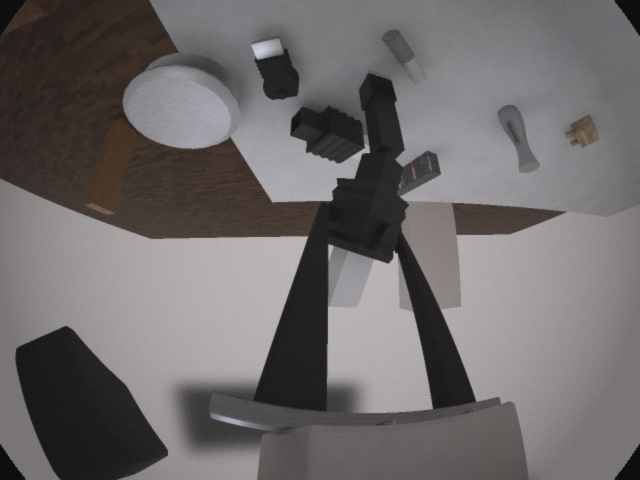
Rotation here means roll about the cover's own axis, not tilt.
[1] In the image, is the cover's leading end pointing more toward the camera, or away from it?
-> Away

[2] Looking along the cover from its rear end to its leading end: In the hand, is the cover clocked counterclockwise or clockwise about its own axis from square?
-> Clockwise

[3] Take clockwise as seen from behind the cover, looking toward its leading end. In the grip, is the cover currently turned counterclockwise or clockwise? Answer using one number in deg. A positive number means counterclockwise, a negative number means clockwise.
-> -30

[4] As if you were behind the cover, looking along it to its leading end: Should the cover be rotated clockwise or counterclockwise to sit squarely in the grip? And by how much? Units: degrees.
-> 30° counterclockwise

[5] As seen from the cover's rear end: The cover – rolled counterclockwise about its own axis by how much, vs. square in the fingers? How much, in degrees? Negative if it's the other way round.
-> -30
